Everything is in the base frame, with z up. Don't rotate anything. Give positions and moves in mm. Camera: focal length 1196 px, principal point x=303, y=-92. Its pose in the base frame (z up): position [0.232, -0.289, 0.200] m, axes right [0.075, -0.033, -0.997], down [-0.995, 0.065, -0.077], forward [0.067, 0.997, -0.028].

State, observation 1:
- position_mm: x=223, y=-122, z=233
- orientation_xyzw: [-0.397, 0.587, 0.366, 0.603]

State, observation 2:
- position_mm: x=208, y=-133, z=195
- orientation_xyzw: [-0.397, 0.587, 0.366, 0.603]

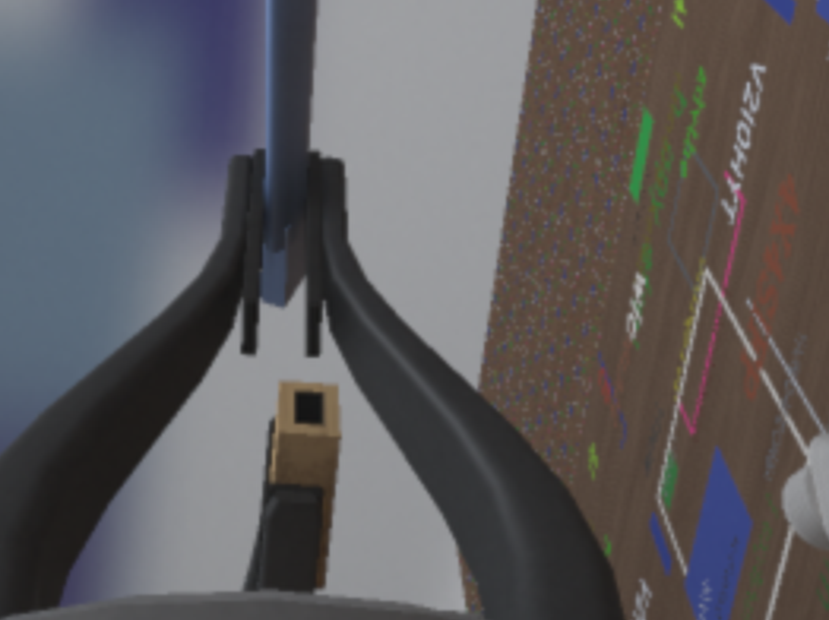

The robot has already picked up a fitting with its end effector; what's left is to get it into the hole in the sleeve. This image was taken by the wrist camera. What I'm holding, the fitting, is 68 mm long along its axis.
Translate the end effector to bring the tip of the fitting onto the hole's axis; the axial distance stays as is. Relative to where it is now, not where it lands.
x=1, y=5, z=-5
